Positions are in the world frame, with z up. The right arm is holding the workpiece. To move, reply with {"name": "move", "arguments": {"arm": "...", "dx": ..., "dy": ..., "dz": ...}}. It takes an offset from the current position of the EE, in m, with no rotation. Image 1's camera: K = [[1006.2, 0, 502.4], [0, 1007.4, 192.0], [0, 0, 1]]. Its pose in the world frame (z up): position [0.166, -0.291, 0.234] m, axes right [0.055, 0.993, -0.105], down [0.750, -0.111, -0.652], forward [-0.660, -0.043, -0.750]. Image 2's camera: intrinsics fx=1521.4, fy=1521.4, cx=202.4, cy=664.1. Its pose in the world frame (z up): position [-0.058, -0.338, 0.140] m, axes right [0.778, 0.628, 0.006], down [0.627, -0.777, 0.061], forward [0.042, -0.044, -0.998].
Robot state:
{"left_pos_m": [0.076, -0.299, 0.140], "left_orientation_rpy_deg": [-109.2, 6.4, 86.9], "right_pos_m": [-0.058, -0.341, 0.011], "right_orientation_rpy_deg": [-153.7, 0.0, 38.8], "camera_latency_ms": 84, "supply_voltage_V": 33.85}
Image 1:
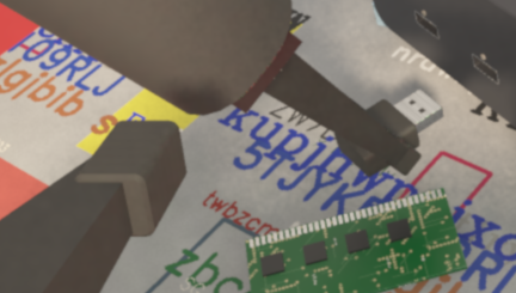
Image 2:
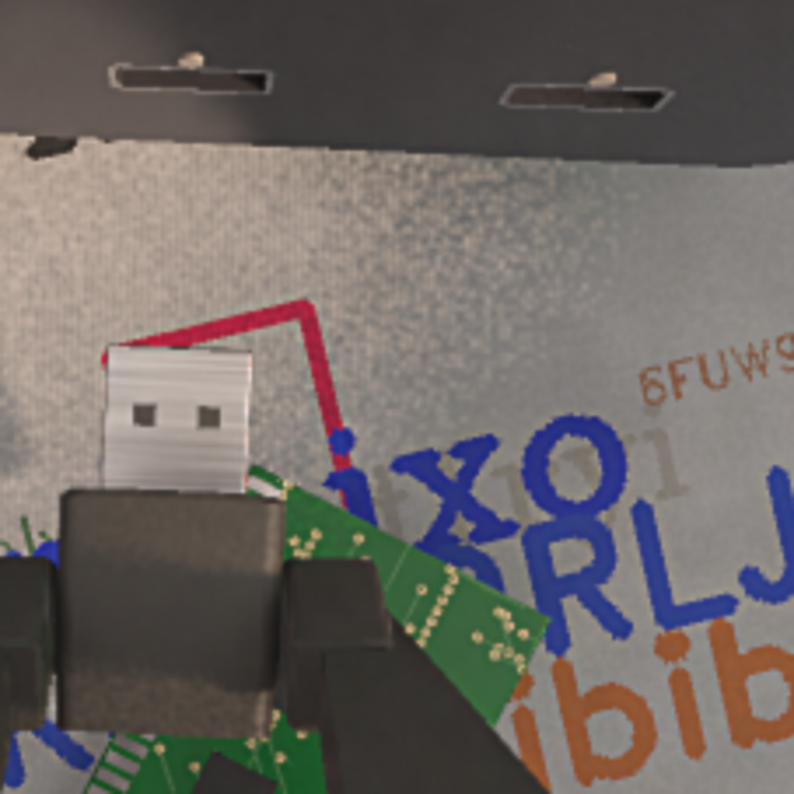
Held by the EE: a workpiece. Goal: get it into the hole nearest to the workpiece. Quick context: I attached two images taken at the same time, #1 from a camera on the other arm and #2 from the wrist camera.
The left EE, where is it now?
[0.076, -0.299, 0.140]
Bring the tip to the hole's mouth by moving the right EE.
{"name": "move", "arguments": {"arm": "right", "dx": -0.013, "dy": 0.018, "dz": 0.000}}
